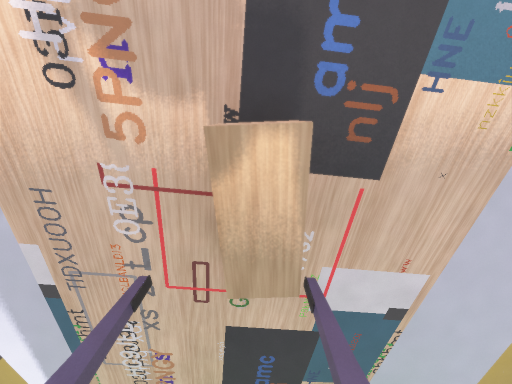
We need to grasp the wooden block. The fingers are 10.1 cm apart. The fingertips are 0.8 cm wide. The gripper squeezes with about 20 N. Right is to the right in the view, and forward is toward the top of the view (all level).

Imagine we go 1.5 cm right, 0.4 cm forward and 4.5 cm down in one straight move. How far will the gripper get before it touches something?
About 3.9 cm
